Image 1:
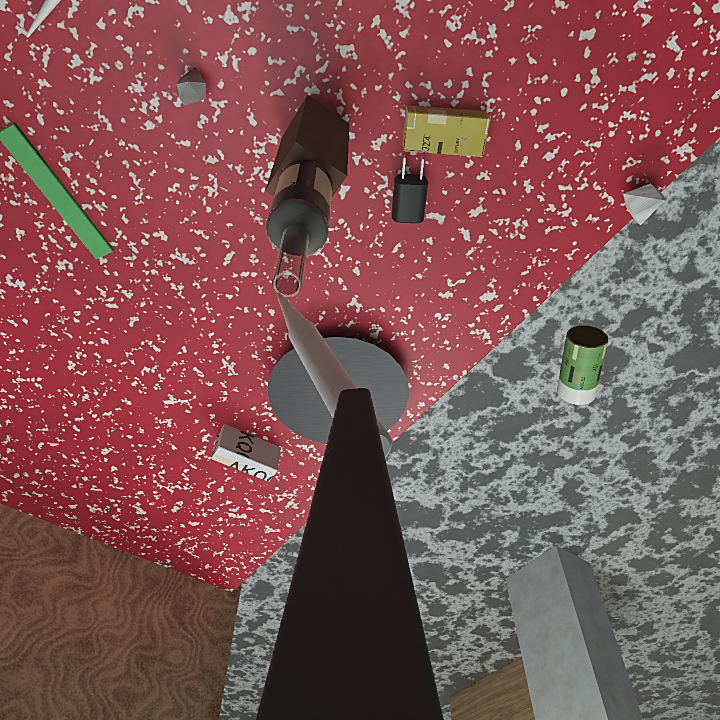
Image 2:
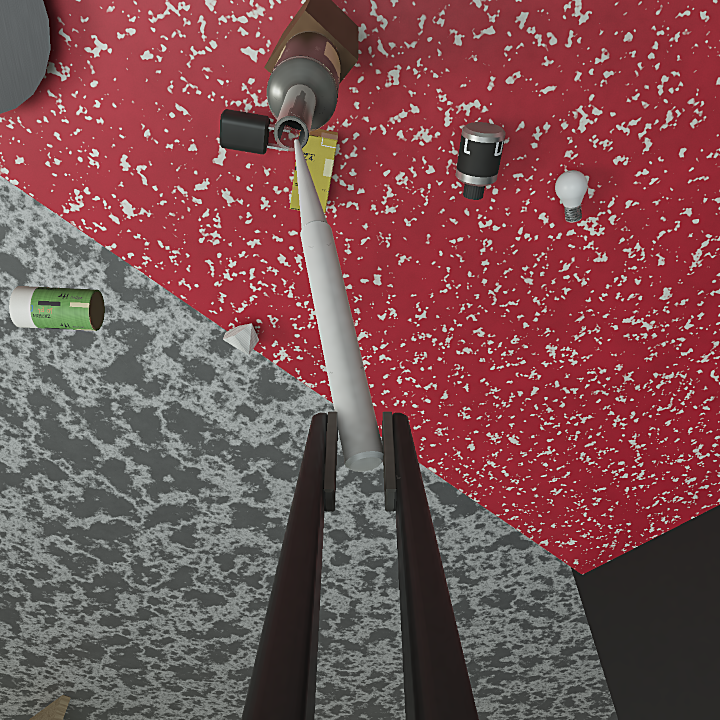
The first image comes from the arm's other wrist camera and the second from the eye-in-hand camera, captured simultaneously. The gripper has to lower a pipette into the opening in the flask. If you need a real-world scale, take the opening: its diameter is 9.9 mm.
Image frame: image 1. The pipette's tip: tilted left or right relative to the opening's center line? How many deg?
13 deg left

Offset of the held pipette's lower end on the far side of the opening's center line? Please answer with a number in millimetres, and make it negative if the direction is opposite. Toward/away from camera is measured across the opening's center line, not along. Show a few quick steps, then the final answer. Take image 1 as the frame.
Image 1: tip at [278, 294], opening at [287, 284]
Image 2: tip at [296, 141], opening at [291, 134]
Let g be the gap along the axis, d the offset away from image 1's camera, and s the offset to the right in image 1
s ≈ -2.5 mm
In image 1 it looks 4.5 mm out along the axis: 0.51 g + 0.86 d + 0.01 s = 4.5
In image 2 it looks 2.4 mm across the axis (right is positive): -1.0 d - 0.01 s = 2.4
Solving: g = 12.9 mm, d = -2.4 mm
=> -2.4

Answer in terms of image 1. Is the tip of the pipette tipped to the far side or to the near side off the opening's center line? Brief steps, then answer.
Tip at [278, 294]
50 mm back along its center line: [306, 338]
If it were straight, that would be at [263, 372]
The difference has a component of 34.3 px to the near side
At about 2.39 px/mm, that's 34.3 / 2.39 = 14.4 mm
Its tail end leans asin(14.4 / 50) = 17° that way, so its tip points to the far side
=> far side
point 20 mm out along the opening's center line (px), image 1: [282, 310]
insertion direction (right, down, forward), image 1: [0.00, -0.60, 0.80]
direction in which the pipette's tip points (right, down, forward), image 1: [-0.29, -0.38, 0.88]
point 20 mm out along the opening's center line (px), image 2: [285, 153]
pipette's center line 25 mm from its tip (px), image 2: [307, 190]
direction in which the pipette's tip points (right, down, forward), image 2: [-0.19, -0.81, 0.55]
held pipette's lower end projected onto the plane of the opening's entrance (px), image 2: [299, 129]
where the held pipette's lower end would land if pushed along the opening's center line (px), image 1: [282, 278]

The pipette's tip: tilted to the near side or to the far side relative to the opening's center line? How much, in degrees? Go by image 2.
15 deg to the near side

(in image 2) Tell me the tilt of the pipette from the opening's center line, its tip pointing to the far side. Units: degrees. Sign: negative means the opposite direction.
-15
